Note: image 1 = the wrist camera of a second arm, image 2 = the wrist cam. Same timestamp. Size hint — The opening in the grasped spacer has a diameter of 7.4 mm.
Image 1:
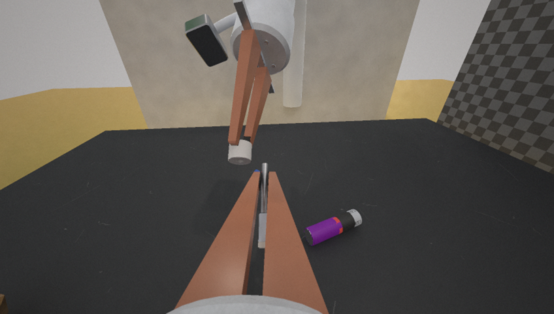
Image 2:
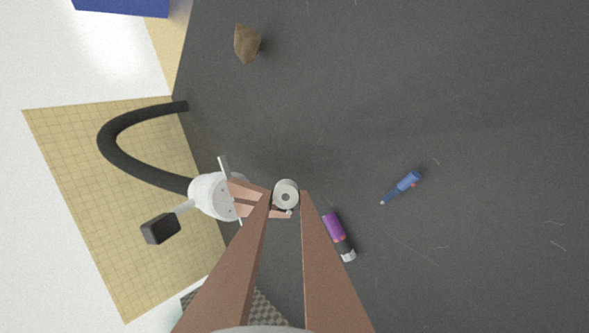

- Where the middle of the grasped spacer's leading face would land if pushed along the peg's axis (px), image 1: (239, 165)
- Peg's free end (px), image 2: (289, 212)
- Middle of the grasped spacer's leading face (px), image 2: (286, 190)
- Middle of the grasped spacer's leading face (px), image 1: (239, 161)
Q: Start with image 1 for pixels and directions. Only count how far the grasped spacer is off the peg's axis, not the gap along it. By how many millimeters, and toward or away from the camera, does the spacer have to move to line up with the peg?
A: 6.8 mm toward the camera.
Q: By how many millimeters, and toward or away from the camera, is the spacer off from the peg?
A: 6.8 mm away from the camera.
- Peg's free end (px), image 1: (264, 163)
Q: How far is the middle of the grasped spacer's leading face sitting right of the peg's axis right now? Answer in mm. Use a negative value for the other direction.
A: -24.9
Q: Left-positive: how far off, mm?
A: 24.9 mm
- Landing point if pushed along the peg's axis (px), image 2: (286, 188)
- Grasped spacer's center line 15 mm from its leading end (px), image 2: (285, 195)
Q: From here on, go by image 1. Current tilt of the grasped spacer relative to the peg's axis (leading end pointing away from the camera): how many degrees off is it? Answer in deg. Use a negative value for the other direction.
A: -0.2
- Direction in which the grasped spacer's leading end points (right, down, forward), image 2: [0.00, -0.21, 0.98]
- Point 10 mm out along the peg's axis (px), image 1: (265, 154)
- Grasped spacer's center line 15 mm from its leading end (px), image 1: (240, 147)
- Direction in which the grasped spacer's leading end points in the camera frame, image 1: [0.02, 0.93, -0.36]
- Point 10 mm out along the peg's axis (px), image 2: (289, 217)
